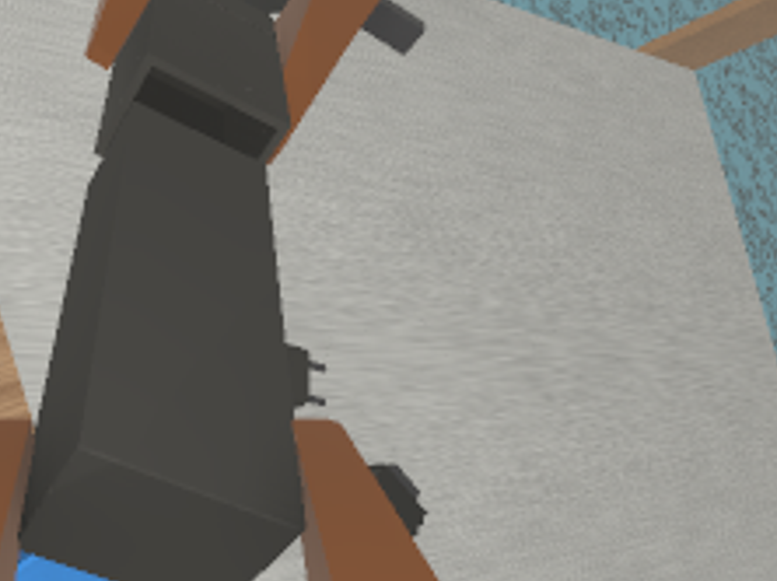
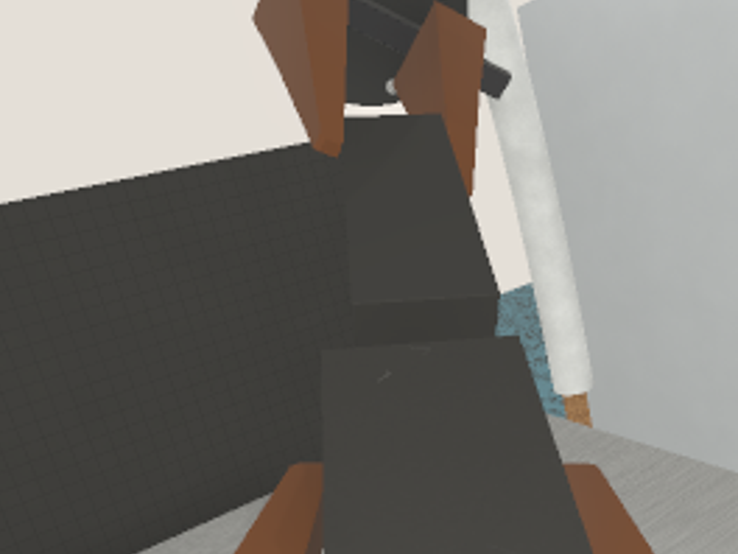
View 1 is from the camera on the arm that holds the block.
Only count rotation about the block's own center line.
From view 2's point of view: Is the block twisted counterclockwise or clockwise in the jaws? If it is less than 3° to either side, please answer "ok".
counterclockwise
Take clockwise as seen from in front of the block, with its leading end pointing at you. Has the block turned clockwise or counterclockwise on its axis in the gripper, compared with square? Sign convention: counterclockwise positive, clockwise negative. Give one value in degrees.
27
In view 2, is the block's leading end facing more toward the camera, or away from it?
toward
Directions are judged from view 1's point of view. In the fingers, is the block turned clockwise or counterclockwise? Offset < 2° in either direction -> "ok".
clockwise
